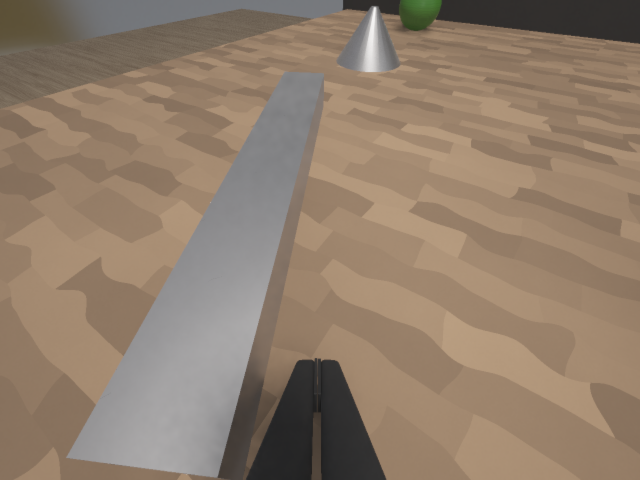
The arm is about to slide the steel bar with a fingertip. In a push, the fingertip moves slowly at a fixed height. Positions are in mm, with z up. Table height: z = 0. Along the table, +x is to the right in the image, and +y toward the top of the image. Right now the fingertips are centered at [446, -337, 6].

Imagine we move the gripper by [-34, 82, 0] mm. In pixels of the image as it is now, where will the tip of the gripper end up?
[257, 210]

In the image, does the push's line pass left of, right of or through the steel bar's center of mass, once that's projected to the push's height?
Left of it

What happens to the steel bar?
It slides, and turns clockwise by about 15° (seen from above).
